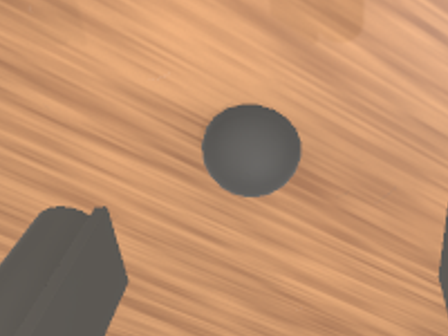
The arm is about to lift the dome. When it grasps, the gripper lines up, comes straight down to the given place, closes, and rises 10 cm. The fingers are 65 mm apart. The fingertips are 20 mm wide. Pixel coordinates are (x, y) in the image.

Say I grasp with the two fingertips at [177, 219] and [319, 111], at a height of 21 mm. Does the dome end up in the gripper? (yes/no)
no
